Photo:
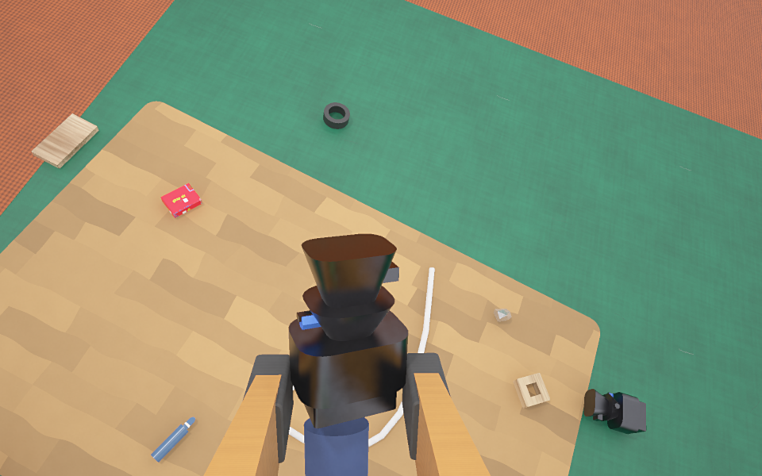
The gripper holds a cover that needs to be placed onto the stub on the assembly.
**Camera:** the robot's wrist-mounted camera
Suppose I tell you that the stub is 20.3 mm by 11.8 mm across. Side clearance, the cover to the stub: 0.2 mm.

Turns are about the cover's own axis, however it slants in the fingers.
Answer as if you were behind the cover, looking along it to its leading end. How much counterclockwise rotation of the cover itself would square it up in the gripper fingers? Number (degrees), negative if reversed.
-19
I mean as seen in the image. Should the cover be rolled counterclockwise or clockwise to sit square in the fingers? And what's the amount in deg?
19° clockwise
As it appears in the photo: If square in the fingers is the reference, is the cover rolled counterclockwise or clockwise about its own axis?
Counterclockwise
